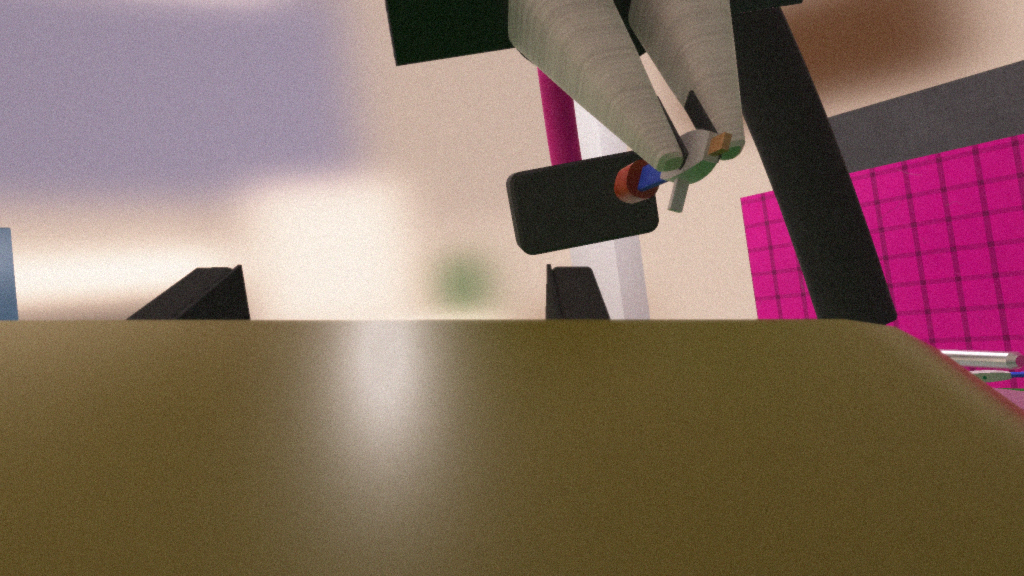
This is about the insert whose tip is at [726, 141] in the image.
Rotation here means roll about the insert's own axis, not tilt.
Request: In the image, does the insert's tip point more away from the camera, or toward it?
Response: toward
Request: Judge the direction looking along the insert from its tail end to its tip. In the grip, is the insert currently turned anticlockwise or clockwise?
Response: anticlockwise
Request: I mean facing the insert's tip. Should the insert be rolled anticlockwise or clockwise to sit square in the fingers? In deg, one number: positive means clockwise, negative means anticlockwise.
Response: -26
